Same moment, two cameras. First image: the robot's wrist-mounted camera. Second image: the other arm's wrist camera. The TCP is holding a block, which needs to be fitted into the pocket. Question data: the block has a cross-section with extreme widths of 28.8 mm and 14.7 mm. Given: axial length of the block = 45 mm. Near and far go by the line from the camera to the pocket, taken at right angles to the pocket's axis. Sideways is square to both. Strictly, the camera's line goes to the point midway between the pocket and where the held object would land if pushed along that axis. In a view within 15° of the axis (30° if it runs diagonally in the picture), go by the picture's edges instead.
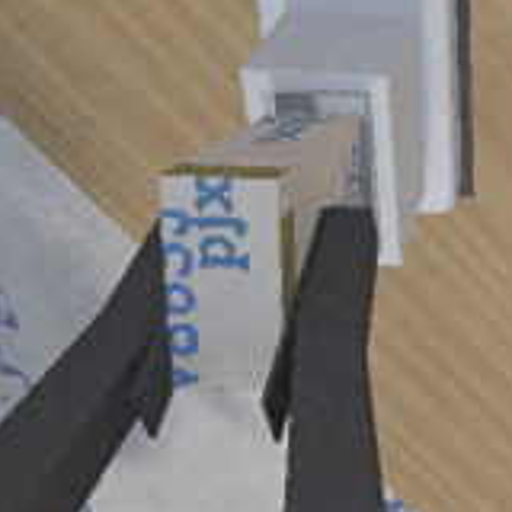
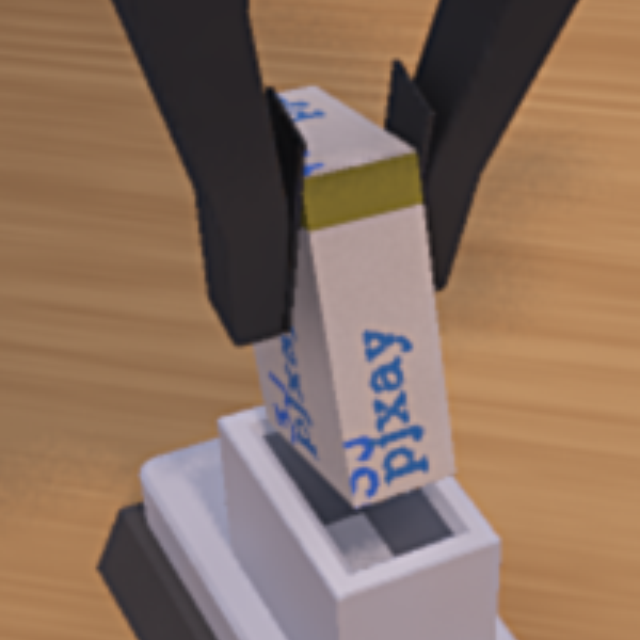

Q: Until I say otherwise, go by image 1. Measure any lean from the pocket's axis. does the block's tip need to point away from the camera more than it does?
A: no

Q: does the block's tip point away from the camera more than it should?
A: yes

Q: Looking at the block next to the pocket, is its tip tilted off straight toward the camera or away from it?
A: Its tip is tilted off away from the camera.

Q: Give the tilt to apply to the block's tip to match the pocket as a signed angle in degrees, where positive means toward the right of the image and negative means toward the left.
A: -7°

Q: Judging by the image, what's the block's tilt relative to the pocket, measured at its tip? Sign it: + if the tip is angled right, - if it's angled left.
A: 7°

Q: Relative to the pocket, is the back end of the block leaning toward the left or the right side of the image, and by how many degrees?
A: Toward the left side, 7 degrees
